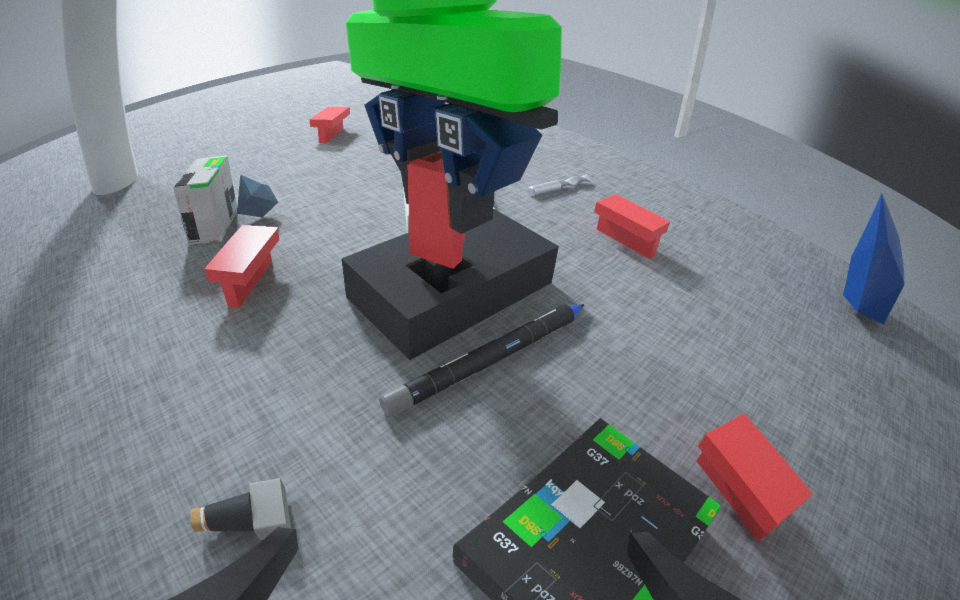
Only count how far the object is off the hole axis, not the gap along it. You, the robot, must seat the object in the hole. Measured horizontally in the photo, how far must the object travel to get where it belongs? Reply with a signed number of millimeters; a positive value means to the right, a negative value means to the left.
+0.9 mm

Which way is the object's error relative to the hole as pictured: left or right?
Left

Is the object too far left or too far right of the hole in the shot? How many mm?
Left, 0.9 mm

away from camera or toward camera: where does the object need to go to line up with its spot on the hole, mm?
toward camera, 3.9 mm

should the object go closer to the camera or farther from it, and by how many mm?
closer to the camera, 3.9 mm

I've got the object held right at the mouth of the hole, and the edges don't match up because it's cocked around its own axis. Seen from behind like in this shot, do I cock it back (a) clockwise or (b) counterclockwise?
a
